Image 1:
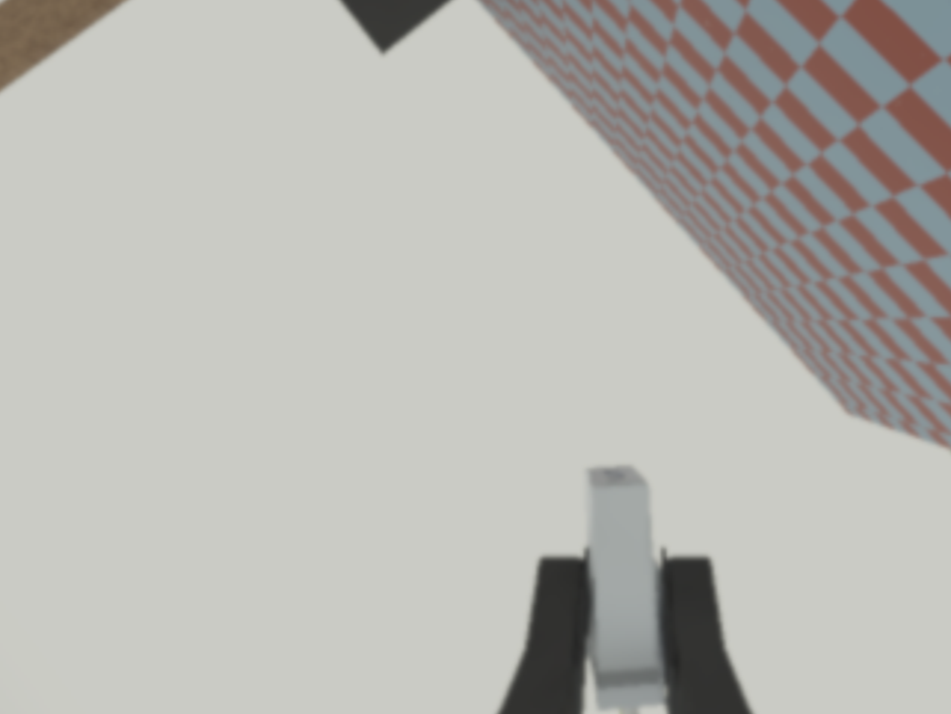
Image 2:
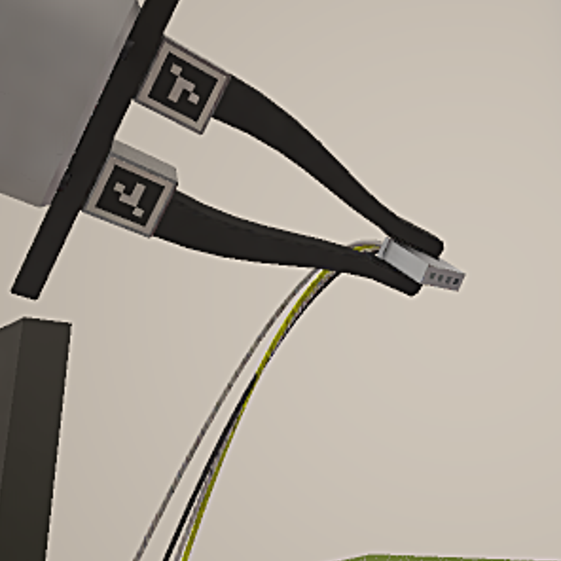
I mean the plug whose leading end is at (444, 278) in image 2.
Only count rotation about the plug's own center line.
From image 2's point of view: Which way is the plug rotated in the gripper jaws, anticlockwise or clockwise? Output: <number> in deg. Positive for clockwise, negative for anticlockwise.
-5
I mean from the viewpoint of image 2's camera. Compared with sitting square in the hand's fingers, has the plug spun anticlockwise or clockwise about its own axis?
Anticlockwise
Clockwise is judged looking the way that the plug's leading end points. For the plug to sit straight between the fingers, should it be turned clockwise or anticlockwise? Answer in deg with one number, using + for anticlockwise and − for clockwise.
5
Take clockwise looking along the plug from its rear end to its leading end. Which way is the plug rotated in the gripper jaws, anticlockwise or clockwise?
Clockwise
